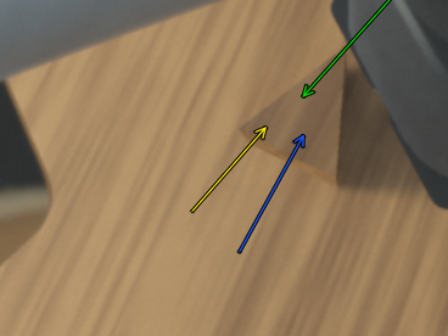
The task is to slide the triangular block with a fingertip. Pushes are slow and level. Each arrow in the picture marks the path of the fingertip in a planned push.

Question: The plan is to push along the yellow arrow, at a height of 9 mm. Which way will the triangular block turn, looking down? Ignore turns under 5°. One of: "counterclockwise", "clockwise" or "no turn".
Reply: clockwise
